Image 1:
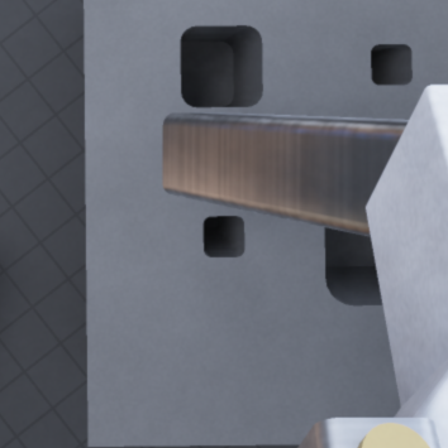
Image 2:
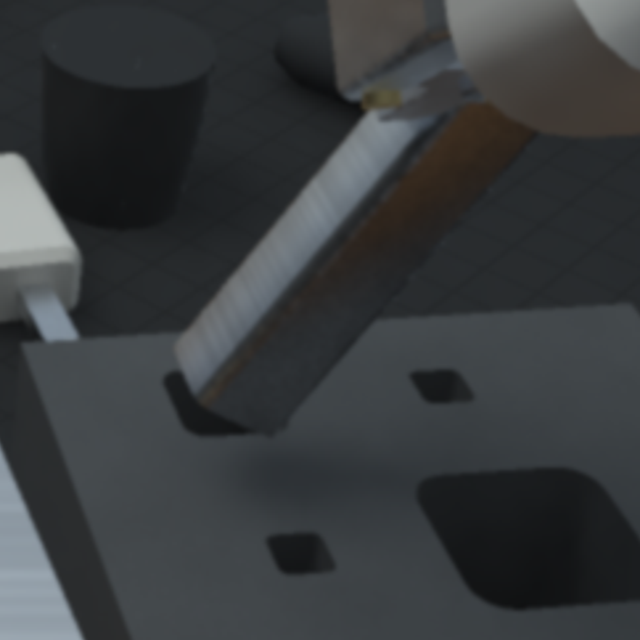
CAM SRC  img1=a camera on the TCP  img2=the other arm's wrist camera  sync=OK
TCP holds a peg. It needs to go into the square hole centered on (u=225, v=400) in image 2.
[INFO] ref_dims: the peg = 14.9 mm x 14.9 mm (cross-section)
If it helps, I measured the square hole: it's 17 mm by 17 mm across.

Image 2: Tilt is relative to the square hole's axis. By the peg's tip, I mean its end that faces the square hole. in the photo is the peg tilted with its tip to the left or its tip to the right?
left

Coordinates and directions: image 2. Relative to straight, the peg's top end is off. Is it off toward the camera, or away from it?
away

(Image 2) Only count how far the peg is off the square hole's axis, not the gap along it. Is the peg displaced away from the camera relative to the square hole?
No

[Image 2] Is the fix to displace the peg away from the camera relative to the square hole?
Yes

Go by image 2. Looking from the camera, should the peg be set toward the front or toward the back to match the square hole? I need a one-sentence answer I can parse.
It should be set toward the back.
